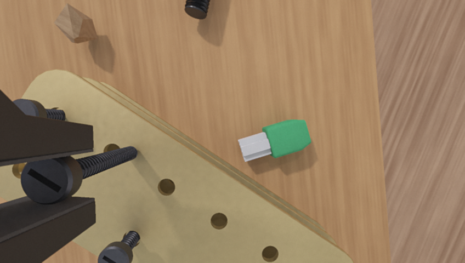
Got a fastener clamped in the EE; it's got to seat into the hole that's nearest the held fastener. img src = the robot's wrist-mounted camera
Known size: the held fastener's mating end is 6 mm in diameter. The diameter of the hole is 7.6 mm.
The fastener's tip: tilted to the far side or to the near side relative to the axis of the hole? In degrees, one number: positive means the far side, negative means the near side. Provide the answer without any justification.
0
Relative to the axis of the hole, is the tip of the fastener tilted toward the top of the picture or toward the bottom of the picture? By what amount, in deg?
0 degrees
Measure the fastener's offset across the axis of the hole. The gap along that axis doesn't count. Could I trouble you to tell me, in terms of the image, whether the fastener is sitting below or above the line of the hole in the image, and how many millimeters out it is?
Below, 2.5 mm
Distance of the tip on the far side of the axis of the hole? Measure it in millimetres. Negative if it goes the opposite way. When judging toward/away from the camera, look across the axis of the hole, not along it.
-8.2
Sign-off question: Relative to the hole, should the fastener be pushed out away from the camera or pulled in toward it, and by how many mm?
Out away from the camera, 8.2 mm
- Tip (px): [131, 152]
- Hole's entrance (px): [112, 152]
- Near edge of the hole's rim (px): [120, 149]
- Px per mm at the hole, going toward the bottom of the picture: 2.3
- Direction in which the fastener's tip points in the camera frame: [-0.03, -0.04, 1.00]
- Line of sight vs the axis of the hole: 29 degrees
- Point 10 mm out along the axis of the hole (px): [98, 155]
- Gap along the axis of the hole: 1.4 mm
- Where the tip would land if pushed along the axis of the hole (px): [132, 152]
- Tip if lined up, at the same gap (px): [110, 152]
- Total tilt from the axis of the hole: 0 degrees
